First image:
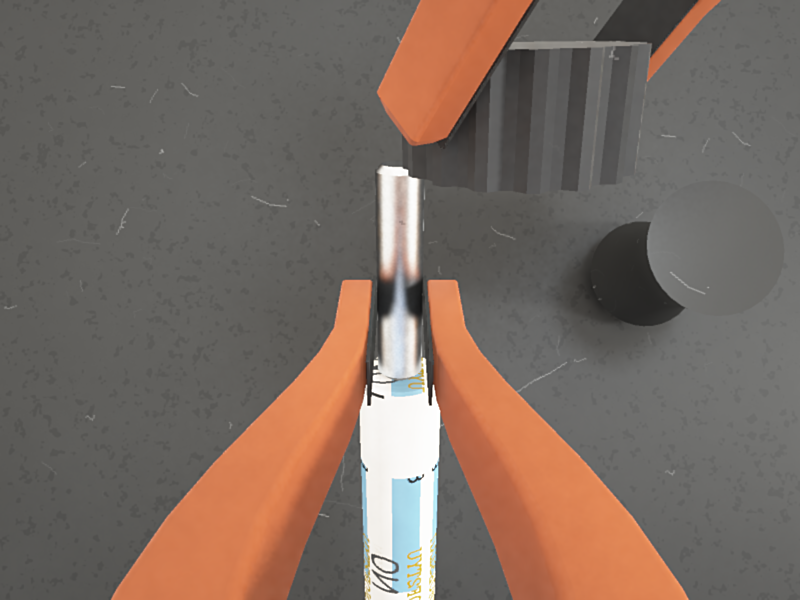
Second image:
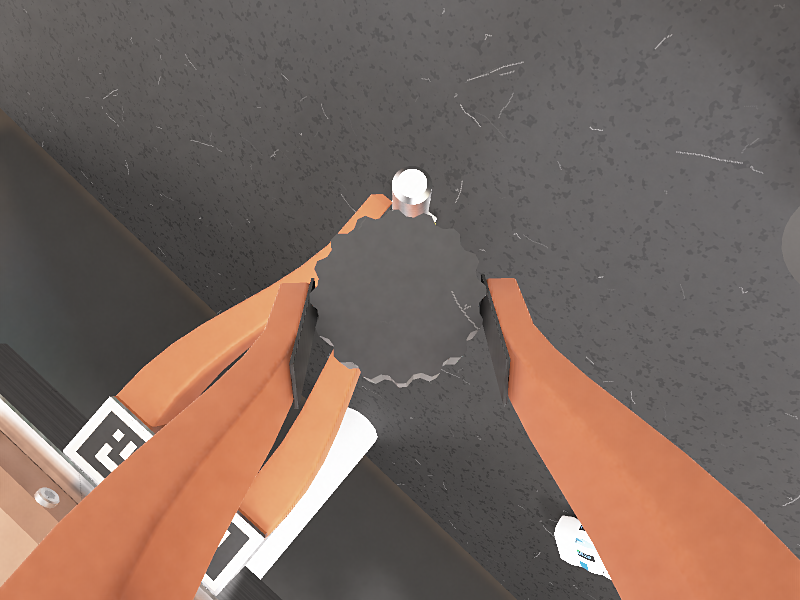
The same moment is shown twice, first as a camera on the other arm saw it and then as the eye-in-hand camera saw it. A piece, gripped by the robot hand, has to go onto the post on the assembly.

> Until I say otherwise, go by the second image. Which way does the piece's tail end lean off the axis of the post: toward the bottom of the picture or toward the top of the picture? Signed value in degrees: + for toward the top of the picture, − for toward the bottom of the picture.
1
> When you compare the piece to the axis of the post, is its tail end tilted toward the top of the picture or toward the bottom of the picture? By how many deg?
1° up
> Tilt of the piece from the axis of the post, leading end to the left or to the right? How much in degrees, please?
1° right
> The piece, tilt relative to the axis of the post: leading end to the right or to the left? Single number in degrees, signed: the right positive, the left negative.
1
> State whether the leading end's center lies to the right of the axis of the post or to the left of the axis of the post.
left
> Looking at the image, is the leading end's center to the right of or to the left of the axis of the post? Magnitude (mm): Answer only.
2.7 mm left
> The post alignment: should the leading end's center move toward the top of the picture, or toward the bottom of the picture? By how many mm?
27.2 mm up
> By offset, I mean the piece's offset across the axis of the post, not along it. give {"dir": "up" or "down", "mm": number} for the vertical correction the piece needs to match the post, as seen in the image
{"dir": "up", "mm": 27.2}
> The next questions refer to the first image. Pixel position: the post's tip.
(399, 163)
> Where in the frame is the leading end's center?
(515, 166)
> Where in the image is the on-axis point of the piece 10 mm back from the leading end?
(519, 88)
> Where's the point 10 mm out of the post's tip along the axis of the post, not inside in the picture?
(399, 102)
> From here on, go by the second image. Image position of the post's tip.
(412, 183)
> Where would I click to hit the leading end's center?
(399, 308)
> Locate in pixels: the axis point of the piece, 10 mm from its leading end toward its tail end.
(398, 299)
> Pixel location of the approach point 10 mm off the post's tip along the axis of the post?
(413, 165)
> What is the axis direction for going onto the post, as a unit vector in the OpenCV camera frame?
[0.00, 0.17, 0.99]
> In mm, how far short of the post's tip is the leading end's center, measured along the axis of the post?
4.2 mm
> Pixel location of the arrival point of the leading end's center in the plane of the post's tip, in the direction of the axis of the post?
(399, 312)
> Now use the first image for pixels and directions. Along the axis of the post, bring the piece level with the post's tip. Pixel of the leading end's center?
(513, 196)
